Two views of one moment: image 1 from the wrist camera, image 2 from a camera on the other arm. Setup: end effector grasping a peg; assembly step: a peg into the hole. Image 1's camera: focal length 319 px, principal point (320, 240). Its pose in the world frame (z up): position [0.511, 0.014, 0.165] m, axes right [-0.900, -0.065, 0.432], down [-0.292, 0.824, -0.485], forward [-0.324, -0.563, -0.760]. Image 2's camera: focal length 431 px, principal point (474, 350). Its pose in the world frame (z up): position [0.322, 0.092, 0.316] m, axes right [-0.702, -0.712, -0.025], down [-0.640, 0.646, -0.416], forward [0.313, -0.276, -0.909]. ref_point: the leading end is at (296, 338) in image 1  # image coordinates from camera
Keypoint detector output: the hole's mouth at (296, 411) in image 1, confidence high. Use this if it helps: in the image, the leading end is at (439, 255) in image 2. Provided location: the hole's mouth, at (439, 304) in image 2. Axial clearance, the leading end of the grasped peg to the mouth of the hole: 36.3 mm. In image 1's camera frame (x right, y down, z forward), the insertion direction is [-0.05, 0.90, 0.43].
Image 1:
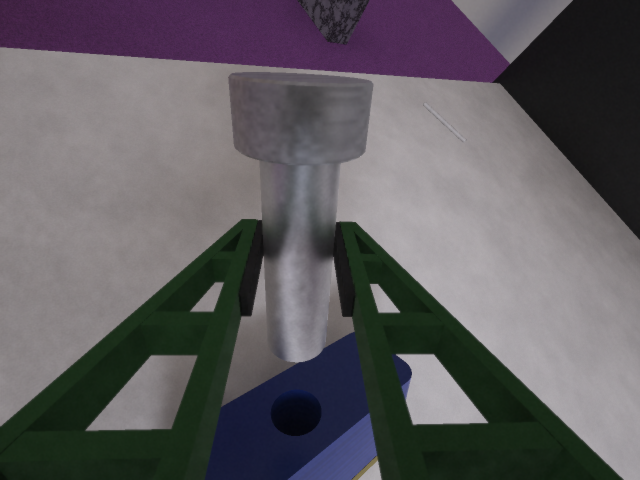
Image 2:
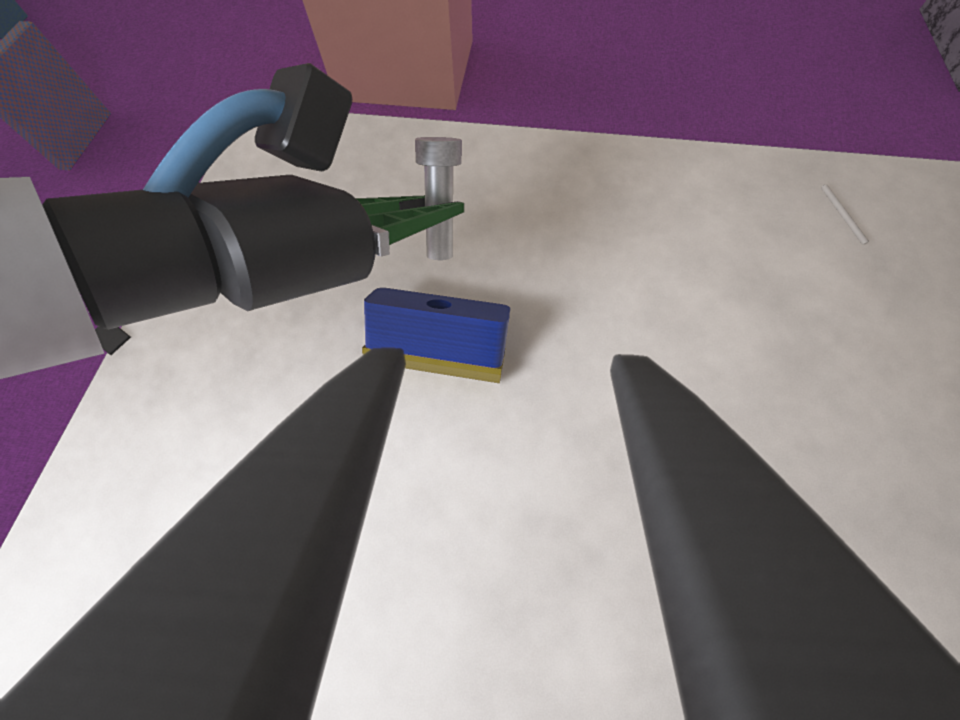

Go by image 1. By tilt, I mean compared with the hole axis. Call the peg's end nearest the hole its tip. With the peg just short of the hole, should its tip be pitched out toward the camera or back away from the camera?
Out toward the camera

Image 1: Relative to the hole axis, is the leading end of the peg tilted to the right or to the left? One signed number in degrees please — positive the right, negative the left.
0

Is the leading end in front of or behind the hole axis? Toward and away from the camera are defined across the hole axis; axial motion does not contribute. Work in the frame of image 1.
in front

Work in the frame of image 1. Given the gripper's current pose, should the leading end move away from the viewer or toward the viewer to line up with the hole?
away
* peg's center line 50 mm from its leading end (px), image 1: (299, 188)
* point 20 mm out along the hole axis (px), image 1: (297, 371)
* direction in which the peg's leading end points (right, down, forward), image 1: [-0.05, 0.87, 0.50]
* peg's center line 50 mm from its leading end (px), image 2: (438, 180)
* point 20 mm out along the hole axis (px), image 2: (440, 278)
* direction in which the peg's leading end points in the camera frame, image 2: [-0.03, 0.86, 0.51]
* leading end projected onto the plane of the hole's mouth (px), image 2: (437, 304)
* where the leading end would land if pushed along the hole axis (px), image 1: (295, 414)
